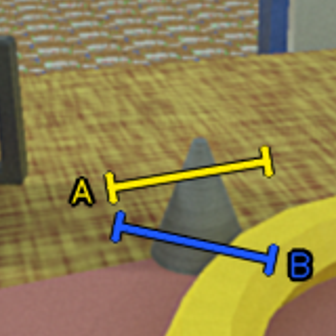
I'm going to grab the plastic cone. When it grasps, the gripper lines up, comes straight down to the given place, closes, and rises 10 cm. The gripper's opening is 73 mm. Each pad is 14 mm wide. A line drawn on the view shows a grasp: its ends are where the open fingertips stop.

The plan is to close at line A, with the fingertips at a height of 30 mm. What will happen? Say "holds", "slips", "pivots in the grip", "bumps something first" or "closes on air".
slips
